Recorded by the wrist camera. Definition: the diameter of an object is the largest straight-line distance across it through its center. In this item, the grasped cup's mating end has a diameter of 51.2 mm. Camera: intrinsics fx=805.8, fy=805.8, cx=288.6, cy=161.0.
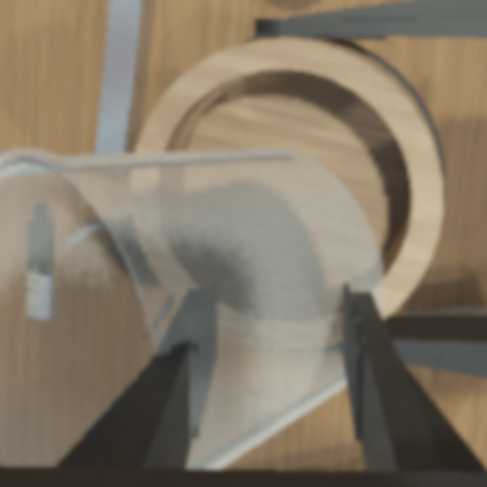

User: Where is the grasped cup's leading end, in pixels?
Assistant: [281, 273]
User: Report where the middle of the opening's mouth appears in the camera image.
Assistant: [281, 198]
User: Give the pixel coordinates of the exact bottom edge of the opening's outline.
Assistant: [282, 322]
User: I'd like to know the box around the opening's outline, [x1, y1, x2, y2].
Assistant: [157, 69, 411, 321]
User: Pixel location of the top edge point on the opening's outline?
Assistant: [281, 68]
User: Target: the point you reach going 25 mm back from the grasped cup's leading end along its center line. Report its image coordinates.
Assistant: [188, 302]
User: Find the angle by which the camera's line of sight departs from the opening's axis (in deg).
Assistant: 15
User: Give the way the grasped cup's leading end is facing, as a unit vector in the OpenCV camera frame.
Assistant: [0.66, -0.11, 0.74]
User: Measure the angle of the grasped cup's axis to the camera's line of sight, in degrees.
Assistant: 45
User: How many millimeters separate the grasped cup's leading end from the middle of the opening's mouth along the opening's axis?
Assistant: Unclear from nearly end-on: probably 3 to 21 mm. A side view would help.
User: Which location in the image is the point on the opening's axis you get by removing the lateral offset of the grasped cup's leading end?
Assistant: [271, 212]
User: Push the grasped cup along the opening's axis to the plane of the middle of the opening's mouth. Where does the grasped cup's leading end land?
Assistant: [291, 254]
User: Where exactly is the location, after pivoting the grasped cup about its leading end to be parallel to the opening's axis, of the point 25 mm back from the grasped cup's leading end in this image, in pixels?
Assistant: [258, 314]
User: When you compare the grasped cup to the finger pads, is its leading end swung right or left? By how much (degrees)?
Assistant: 41 degrees right
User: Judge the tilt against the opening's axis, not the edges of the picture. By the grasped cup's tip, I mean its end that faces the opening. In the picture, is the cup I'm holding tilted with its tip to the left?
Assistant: No
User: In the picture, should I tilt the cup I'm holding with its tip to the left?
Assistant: Yes
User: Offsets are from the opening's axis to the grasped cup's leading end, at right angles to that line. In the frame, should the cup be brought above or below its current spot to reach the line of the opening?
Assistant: Above
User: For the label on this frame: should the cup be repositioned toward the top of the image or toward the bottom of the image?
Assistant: Top
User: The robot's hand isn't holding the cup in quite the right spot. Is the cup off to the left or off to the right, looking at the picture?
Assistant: It's off to the right.
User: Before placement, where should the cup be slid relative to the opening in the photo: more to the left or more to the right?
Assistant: It should be slid more to the left.
